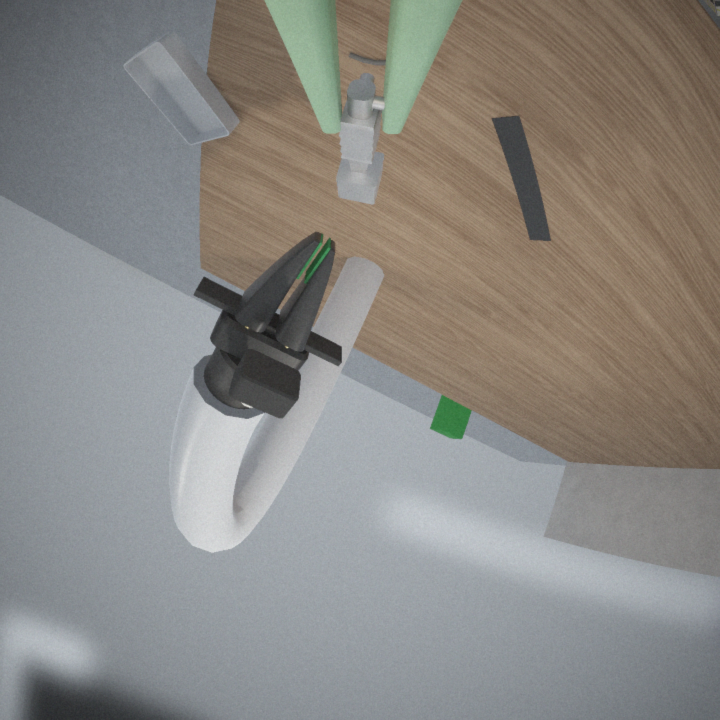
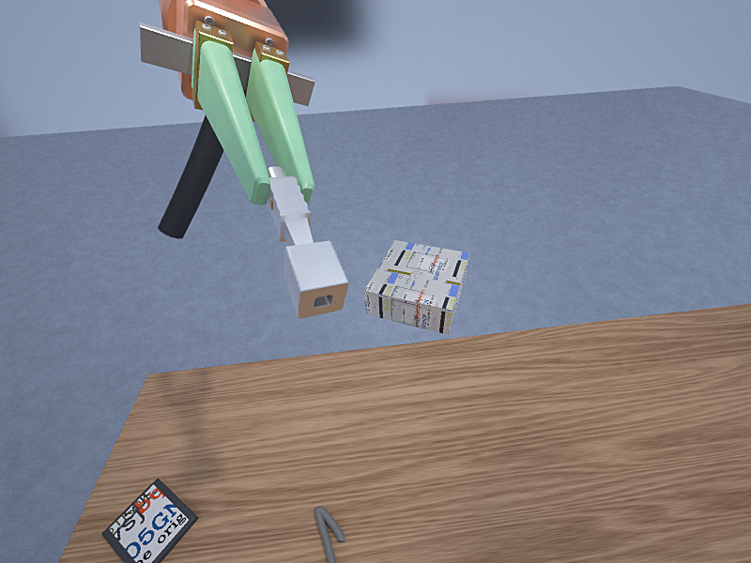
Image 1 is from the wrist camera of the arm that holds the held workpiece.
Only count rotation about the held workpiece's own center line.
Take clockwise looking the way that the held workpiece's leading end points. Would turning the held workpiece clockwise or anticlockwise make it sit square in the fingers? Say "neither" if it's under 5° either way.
anticlockwise

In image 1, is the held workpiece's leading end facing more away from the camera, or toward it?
away
